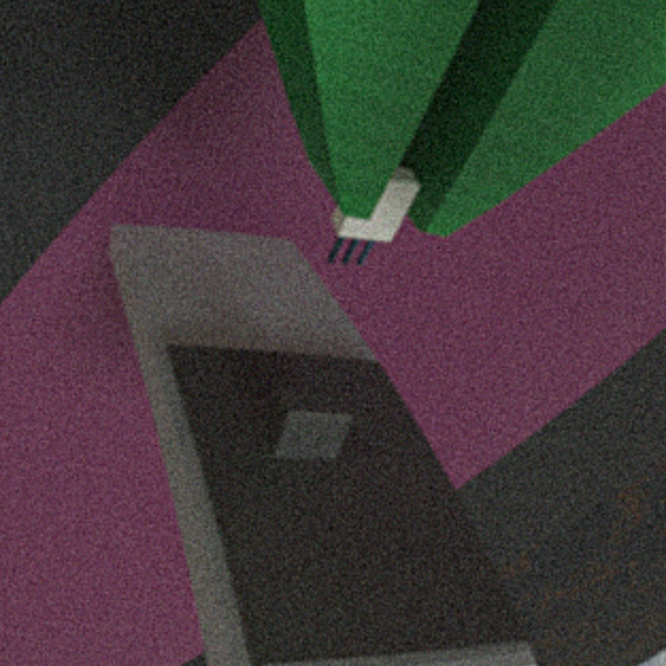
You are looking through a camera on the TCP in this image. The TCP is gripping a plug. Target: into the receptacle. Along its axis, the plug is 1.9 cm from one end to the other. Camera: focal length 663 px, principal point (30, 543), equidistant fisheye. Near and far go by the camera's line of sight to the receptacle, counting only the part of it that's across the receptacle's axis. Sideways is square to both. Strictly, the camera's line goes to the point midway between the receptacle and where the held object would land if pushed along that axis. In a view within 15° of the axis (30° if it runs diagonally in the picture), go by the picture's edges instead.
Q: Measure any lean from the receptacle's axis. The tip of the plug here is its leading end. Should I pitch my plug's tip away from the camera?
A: No.

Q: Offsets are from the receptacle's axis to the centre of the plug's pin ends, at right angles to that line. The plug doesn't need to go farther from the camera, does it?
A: No, it doesn't.

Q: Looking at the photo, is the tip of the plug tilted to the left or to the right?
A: To the left.

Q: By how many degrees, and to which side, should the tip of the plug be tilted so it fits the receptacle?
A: 7° to the right

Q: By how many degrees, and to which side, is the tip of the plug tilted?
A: 7° to the left

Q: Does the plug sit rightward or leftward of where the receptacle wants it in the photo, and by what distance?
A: Leftward, 3 mm

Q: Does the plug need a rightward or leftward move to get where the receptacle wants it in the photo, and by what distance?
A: Rightward, 3 mm
